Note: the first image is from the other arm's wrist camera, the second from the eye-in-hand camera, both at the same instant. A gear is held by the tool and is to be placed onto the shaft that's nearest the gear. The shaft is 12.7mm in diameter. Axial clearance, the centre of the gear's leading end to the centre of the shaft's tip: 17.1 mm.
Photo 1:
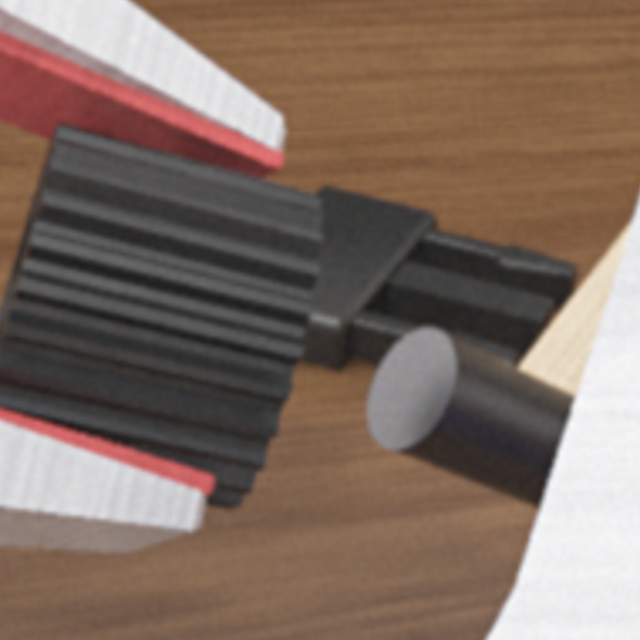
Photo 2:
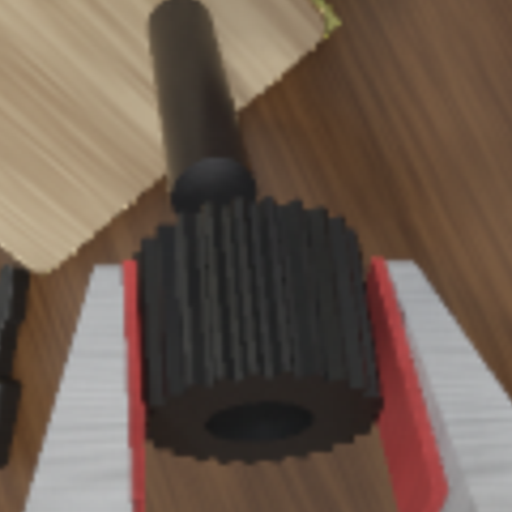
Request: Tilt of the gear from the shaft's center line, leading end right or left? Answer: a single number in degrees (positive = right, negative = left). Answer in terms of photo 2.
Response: 6
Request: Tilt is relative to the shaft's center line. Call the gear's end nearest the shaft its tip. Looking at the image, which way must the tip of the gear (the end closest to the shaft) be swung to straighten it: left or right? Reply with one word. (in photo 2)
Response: left
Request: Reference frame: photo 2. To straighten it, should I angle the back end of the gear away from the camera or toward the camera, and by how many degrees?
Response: Toward the camera, 24 degrees
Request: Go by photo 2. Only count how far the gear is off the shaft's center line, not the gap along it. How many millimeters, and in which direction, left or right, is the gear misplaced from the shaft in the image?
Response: 2.3 mm, right
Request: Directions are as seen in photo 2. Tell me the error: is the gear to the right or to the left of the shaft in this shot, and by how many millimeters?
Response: To the right, 2.3 millimeters
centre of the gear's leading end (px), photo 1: (272, 350)
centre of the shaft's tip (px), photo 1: (411, 388)
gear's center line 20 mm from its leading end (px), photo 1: (49, 296)
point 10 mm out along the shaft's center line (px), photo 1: (333, 354)
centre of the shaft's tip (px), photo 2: (214, 196)
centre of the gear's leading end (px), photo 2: (244, 260)
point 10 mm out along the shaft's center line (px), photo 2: (221, 234)
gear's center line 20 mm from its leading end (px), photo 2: (257, 398)
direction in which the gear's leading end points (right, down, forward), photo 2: [-0.01, -0.90, 0.45]
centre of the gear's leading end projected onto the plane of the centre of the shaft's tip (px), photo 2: (229, 193)
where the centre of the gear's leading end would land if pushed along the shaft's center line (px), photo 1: (410, 409)
